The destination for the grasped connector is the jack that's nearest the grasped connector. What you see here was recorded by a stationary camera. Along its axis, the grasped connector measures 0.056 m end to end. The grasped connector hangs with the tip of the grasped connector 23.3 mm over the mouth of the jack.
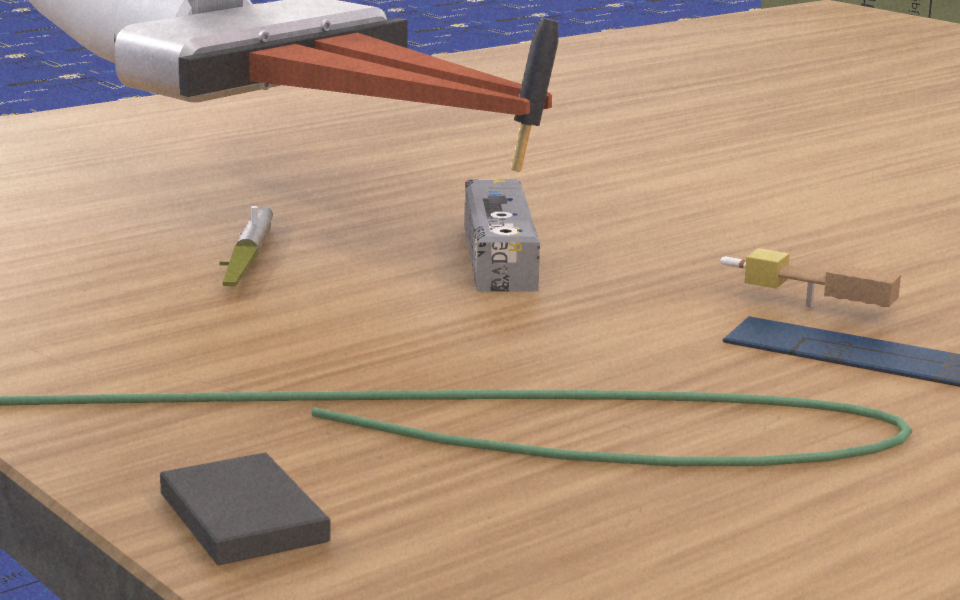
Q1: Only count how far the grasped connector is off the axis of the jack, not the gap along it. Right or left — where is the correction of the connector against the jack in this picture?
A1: Left
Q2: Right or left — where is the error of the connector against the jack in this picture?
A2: Right
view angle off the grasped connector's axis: 83°
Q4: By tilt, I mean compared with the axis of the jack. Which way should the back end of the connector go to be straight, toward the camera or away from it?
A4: Toward the camera, by 8°.
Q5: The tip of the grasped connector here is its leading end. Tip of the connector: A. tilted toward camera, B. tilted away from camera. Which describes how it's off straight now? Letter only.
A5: A
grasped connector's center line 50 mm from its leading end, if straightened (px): (519,34)
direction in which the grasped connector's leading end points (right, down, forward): [-0.21, 0.96, 0.19]
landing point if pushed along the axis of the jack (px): (514,232)
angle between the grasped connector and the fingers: 94°
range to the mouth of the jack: 65.0 cm
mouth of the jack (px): (505,231)
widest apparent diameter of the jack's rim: 13 px
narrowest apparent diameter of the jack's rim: 4 px
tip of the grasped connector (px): (515,171)
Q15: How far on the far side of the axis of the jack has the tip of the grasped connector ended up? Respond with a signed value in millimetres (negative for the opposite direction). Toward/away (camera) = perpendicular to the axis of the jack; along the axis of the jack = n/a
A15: -1.0
